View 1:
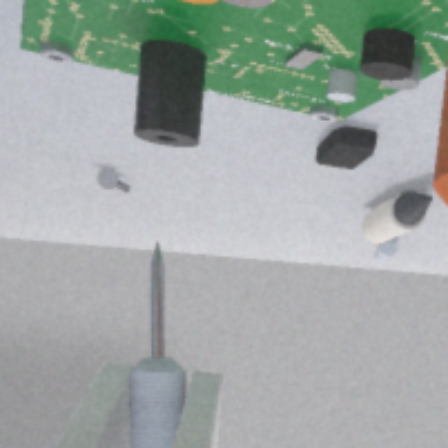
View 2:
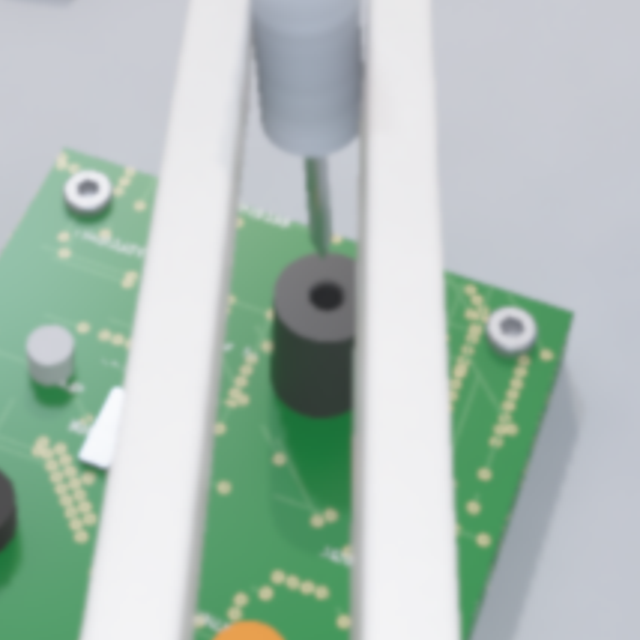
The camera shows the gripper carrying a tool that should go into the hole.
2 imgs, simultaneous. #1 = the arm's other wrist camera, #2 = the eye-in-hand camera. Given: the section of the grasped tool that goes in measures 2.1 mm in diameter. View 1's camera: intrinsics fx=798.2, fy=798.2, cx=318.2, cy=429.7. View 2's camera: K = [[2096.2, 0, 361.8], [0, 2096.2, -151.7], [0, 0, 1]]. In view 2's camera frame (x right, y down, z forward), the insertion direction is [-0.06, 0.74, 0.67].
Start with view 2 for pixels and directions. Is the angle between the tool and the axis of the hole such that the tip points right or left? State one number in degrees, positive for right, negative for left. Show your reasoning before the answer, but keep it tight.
Tip at (322,257)
30 mm back along its center line: (306,33)
If it were straight, that would be at (340,29)
The difference has a component of 32.8 px left
At about 12.62 px/mm, that's 32.8 / 12.62 = 2.6 mm
Its back end leans asin(2.6 / 30) = 5° that way, so its tip points right
Answer: 5
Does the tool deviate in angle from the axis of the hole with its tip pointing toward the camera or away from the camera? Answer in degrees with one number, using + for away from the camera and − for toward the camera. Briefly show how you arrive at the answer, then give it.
If it were straight, the tool would be seen about 37° from end-on
It's seen about 36° from end-on
Its back end leans 37 - 36 = 1° toward the camera, so its tip points away from the camera
Answer: 1
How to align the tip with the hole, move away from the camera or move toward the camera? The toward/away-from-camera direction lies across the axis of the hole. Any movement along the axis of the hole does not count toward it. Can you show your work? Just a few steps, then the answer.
View 2: tip at (322,257), hole at (326,295)
View 1: tip at (157,242), hole at (166,138)
Let g be the gap along the axis, d the offset away from view 2's camera, and s the offset to the right in view 2
s ≈ -0.7 mm
In view 2 it looks 3.3 mm out along the axis: 0.58 g + 0.81 d = 3.3
In view 1 it looks 15.1 mm out along the axis: 0.98 g + 0.21 d + 0.02 s = 15.1
Solving: g = 17.2 mm, d = -8.2 mm
Answer: away
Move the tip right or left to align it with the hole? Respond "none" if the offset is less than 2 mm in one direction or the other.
none
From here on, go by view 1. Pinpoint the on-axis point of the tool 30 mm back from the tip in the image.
(158,436)
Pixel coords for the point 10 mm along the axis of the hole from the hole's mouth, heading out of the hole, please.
(161,202)
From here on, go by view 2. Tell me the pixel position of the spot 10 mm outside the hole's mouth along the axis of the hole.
(331,232)
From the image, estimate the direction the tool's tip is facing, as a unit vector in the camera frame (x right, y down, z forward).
[0.03, 0.73, 0.69]
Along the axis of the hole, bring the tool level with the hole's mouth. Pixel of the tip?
(314,367)
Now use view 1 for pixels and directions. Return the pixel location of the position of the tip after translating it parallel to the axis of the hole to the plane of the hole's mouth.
(166,126)
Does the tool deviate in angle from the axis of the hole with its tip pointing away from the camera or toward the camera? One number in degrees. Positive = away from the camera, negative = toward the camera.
2
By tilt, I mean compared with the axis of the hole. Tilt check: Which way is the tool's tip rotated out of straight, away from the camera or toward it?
The tip is rotated 2° away from the camera.
